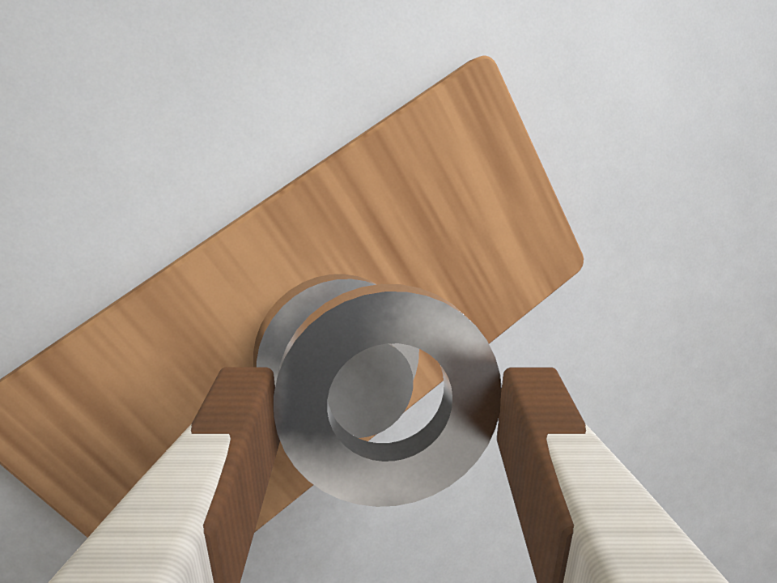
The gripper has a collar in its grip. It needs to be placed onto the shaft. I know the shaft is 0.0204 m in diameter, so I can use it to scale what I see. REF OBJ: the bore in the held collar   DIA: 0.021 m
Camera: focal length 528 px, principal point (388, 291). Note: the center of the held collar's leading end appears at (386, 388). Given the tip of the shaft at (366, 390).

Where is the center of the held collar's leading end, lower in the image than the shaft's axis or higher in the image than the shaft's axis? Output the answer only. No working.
Higher
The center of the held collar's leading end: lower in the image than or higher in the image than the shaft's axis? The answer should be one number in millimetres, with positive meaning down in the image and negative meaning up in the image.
-4.6
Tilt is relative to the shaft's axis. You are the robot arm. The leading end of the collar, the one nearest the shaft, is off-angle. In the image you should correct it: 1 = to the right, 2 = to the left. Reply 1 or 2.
2
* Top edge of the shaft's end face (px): (365, 341)
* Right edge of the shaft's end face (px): (413, 383)
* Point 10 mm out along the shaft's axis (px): (383, 411)
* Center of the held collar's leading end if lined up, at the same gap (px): (384, 413)
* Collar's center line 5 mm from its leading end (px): (389, 400)
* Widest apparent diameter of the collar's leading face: 215 px
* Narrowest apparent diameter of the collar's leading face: 198 px
